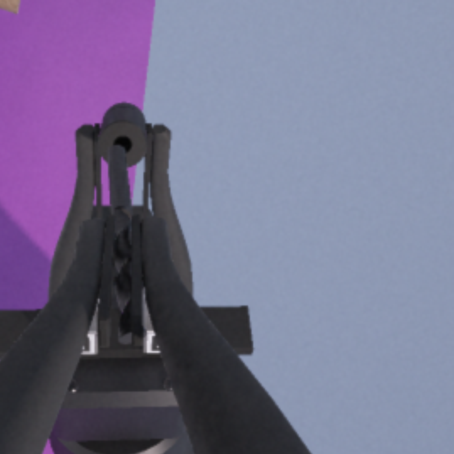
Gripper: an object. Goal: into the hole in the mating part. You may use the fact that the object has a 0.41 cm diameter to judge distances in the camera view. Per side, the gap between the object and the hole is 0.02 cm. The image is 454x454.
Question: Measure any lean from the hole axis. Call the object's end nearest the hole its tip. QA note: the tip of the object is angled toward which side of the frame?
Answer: Left

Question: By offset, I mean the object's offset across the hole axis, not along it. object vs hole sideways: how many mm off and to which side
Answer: 1 mm, left

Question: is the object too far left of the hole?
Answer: yes

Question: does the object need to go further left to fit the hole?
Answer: no

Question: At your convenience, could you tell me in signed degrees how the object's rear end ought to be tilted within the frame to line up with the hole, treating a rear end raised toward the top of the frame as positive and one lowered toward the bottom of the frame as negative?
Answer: +10.5°

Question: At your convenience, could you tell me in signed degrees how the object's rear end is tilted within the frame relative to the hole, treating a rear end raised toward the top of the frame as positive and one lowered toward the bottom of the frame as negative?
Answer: -10.5°
